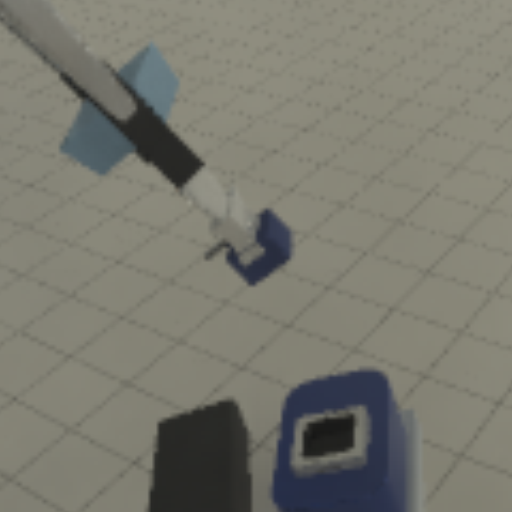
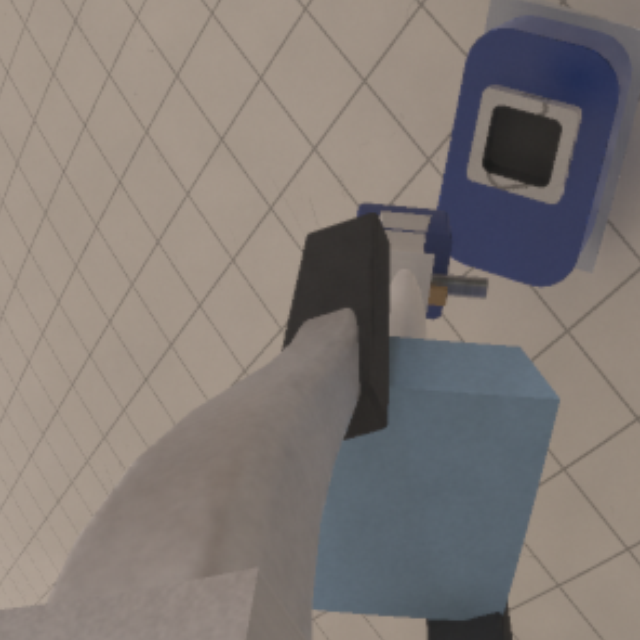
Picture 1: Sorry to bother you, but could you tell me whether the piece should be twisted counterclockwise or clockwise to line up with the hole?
Clockwise

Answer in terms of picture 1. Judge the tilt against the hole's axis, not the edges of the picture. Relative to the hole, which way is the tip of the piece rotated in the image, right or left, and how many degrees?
Right, 21 degrees

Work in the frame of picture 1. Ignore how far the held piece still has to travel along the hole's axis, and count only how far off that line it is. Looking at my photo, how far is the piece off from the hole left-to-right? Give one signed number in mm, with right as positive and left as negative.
+3.7 mm

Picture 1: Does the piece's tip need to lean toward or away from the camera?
It needs to lean away from the camera.

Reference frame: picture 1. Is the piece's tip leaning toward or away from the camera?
It's leaning toward the camera.

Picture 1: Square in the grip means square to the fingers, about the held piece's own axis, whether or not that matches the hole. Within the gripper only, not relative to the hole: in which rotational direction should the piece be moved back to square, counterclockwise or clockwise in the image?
Counterclockwise

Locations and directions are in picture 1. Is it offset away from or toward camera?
Toward

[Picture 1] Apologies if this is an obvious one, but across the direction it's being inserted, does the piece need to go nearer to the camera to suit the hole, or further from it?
further

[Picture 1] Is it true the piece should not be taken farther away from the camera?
No
